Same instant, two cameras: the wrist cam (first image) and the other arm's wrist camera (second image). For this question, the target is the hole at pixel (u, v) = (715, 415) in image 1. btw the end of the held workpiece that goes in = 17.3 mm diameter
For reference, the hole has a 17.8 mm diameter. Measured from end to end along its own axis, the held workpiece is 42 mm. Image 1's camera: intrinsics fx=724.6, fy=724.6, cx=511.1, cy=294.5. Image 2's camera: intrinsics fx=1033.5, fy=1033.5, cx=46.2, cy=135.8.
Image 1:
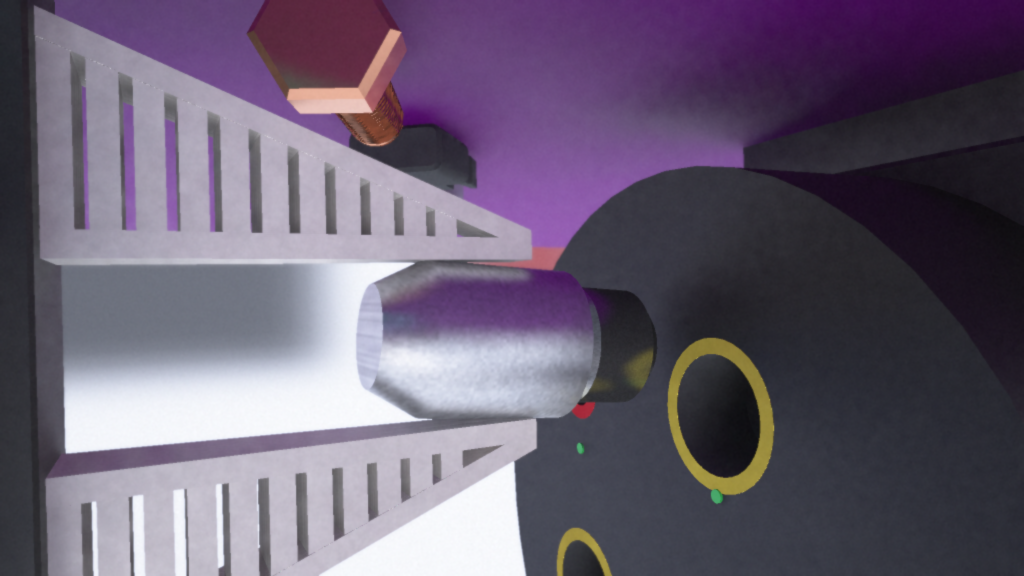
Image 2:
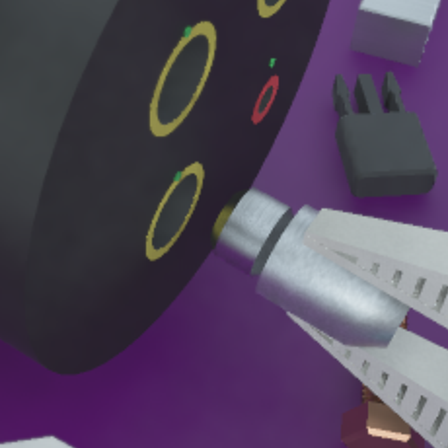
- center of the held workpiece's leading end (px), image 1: (633, 346)
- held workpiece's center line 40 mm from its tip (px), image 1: (382, 336)
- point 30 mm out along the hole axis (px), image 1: (530, 436)
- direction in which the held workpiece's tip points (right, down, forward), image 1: [0.90, 0.06, 0.42]
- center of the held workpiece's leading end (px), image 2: (224, 215)
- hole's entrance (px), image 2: (175, 211)
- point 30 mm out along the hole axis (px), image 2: (306, 280)
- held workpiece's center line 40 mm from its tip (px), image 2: (394, 313)
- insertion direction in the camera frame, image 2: [-0.80, -0.41, 0.43]
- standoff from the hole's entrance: 5.9 mm
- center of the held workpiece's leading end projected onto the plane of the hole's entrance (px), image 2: (201, 203)
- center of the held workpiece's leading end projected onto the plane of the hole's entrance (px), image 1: (664, 344)

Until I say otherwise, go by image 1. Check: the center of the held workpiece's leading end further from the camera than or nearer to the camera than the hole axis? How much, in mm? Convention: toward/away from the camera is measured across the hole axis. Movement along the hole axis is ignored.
further, 10.1 mm

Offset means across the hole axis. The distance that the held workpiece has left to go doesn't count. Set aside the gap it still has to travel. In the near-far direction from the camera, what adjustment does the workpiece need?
Move it nearer the camera.

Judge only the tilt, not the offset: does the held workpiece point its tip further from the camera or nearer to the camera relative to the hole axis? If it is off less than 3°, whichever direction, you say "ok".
ok

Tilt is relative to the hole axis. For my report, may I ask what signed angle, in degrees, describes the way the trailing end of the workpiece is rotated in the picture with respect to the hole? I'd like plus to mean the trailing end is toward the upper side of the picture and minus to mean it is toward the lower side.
+5°

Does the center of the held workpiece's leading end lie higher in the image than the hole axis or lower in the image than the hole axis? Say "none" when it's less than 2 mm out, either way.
higher

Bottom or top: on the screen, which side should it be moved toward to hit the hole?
bottom

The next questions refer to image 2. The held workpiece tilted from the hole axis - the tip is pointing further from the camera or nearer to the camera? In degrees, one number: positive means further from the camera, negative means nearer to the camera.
-4

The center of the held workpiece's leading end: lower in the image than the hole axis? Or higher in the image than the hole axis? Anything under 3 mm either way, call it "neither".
higher

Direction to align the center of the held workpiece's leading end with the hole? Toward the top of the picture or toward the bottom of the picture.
down
